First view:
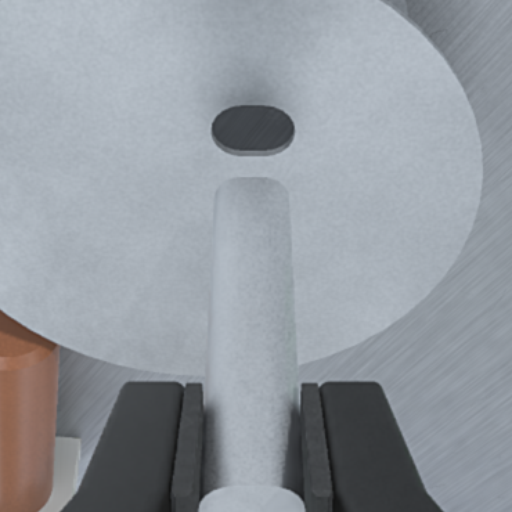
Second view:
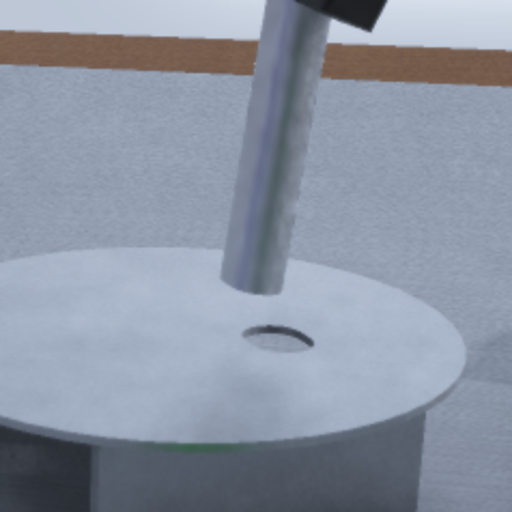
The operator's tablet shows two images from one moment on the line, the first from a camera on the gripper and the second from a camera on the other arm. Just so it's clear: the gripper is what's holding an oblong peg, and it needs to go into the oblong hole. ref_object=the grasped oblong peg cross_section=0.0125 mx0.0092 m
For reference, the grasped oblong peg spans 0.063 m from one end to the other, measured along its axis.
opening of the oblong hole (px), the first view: (253, 131)
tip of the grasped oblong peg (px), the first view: (251, 200)
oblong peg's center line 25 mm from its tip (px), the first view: (251, 298)
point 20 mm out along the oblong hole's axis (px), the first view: (252, 211)
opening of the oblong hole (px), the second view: (278, 338)
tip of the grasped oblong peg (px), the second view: (250, 284)
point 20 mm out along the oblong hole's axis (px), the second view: (285, 229)
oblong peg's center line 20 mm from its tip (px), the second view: (270, 171)
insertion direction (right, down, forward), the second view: [0.02, 0.93, 0.37]
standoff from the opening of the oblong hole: 11 mm
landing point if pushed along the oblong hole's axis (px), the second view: (247, 342)
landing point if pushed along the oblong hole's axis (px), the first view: (252, 158)
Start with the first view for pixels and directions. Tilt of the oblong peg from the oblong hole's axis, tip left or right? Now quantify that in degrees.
0°
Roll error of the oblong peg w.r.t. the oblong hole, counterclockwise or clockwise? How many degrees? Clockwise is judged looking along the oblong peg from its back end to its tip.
0°
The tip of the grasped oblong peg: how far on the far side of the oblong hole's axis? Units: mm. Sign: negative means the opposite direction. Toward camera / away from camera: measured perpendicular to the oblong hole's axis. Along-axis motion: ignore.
+6
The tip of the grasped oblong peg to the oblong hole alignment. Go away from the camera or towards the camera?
towards
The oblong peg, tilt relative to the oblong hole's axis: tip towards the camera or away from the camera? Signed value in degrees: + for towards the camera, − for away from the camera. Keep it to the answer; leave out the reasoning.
-7
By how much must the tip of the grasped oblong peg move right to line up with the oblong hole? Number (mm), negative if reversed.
0
